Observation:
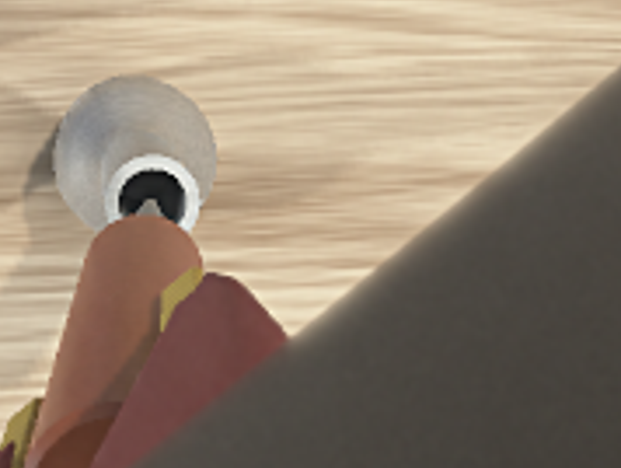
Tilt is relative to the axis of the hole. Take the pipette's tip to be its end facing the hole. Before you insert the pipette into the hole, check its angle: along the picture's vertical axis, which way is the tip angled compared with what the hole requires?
Up
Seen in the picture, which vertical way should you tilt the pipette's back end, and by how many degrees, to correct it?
Up, 3°
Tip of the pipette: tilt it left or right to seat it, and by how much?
Left by 5°
